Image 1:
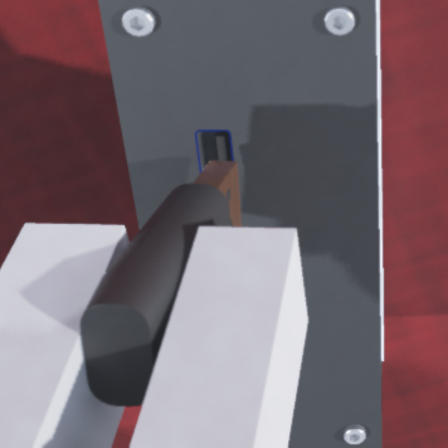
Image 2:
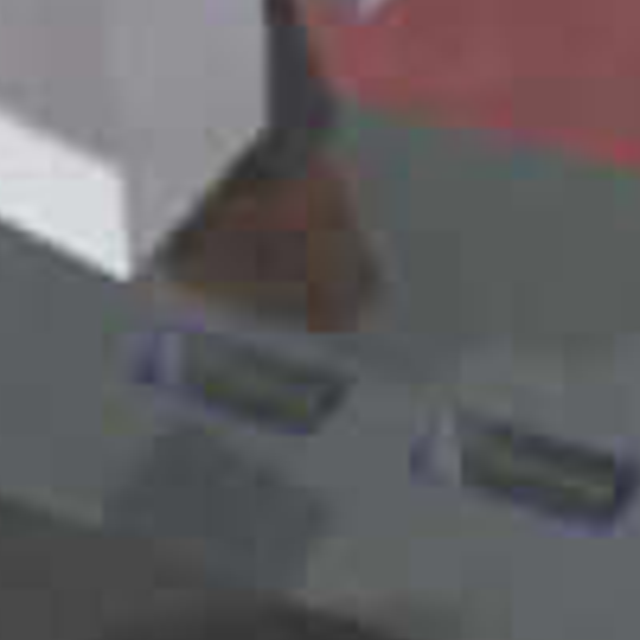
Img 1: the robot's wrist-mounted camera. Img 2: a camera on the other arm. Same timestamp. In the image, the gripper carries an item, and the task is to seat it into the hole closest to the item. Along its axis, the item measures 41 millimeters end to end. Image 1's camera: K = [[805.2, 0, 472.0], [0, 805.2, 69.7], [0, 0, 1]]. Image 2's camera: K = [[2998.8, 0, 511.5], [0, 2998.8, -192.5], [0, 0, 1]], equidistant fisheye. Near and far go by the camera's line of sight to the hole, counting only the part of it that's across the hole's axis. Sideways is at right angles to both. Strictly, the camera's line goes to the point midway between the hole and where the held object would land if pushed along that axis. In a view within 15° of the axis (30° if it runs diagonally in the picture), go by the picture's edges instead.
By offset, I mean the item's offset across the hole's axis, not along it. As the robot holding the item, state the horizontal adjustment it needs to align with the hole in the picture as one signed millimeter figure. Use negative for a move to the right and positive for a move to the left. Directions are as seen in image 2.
+3.3 mm
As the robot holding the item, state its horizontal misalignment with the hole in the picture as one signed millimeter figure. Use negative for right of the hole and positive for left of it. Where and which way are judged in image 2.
-3.3 mm
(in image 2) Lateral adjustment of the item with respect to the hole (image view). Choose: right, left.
Left
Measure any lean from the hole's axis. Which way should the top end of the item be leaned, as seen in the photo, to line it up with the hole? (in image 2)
Right
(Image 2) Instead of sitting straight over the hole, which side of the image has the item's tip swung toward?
Right
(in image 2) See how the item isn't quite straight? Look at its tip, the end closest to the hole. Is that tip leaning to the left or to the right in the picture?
Right
